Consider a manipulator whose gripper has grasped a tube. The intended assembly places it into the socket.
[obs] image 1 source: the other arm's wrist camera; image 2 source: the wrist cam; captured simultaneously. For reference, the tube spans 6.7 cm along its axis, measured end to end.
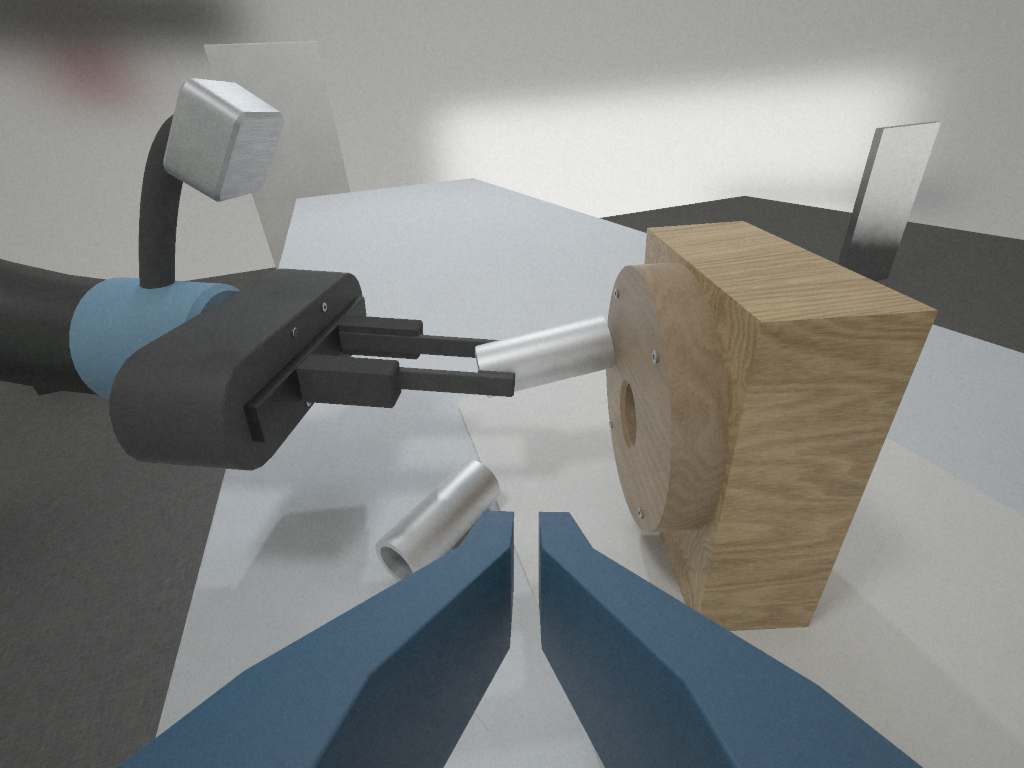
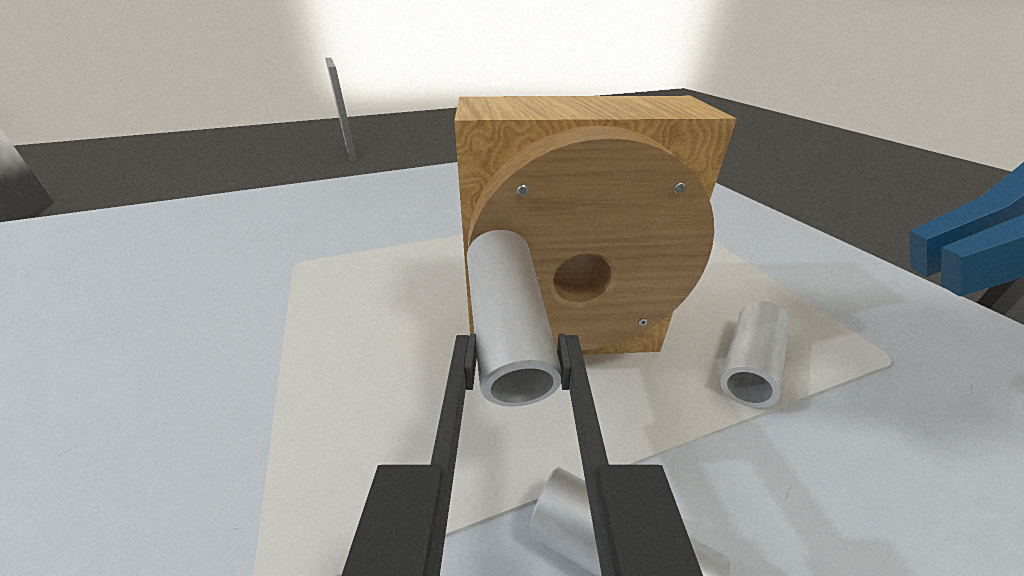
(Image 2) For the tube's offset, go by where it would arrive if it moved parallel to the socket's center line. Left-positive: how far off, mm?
35.5 mm

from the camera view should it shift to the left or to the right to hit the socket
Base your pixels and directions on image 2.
to the right

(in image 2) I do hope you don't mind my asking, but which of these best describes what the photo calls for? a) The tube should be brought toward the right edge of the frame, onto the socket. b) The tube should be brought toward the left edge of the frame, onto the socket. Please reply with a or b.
a

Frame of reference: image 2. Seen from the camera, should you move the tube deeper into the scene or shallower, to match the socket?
Deeper

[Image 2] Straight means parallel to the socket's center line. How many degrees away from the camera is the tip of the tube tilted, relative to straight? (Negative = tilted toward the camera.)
-10°

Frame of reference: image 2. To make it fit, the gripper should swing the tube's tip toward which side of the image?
Right

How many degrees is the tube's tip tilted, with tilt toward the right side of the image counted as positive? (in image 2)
-3°
